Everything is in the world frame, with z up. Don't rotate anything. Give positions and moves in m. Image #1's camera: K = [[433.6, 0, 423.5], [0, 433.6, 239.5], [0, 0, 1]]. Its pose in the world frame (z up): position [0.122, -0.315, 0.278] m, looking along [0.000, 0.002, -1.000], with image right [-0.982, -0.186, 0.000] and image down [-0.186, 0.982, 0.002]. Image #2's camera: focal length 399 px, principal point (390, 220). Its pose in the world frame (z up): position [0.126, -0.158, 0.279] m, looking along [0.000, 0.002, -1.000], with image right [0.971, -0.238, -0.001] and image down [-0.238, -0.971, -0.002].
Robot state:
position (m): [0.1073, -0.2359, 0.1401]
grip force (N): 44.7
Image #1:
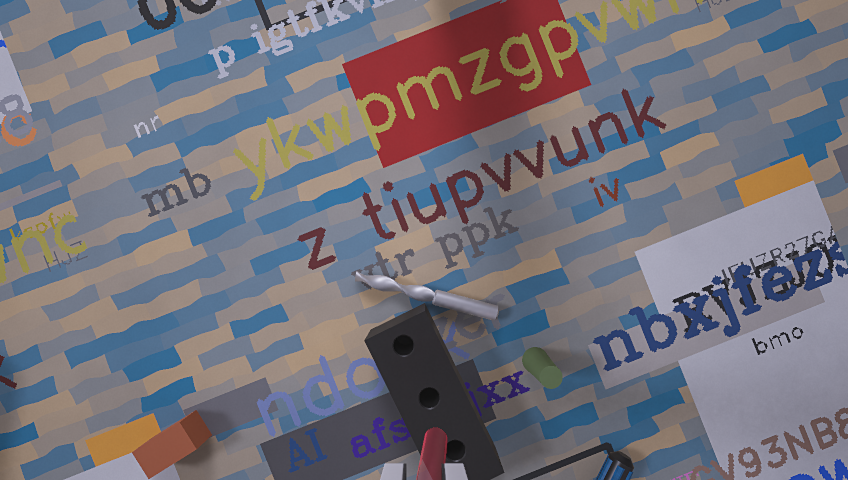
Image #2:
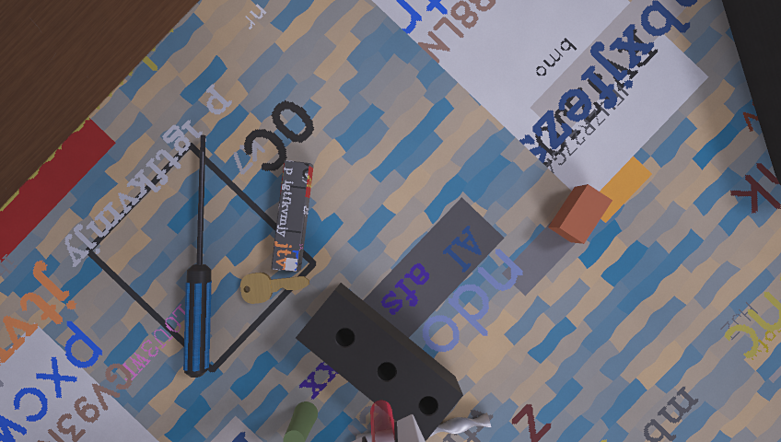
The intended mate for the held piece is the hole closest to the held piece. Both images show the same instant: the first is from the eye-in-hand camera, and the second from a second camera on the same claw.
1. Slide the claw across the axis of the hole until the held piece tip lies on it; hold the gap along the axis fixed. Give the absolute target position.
[0.1094, -0.2356, 0.1401]
